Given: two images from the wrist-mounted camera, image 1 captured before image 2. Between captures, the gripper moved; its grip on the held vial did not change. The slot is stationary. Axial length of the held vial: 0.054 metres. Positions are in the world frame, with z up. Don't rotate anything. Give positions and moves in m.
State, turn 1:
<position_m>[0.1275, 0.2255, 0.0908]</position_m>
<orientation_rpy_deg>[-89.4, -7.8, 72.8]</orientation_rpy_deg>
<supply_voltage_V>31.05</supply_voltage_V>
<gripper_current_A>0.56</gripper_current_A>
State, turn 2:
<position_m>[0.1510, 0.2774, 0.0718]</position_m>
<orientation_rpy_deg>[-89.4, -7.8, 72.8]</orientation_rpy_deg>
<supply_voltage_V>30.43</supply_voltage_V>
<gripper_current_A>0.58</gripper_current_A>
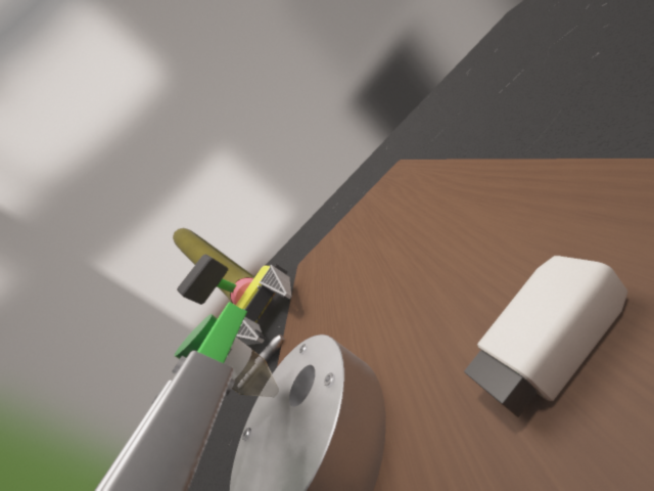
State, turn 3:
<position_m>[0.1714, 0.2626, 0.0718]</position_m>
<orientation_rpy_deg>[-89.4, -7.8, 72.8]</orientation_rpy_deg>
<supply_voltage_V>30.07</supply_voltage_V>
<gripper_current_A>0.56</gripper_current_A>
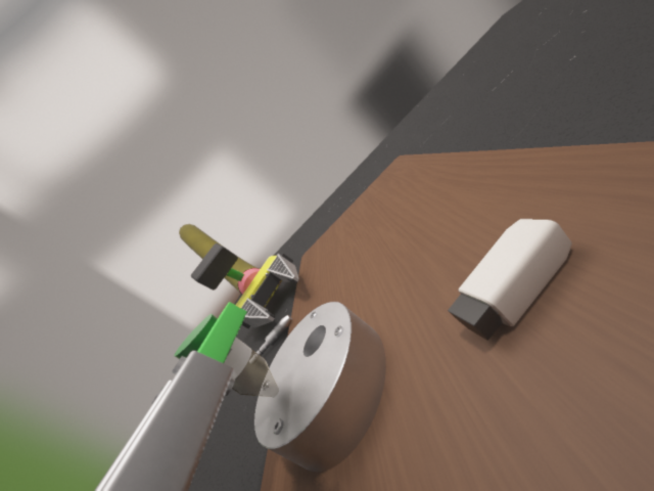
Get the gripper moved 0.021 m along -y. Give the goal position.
[0.1714, 0.2416, 0.0718]
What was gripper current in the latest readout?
0.56 A
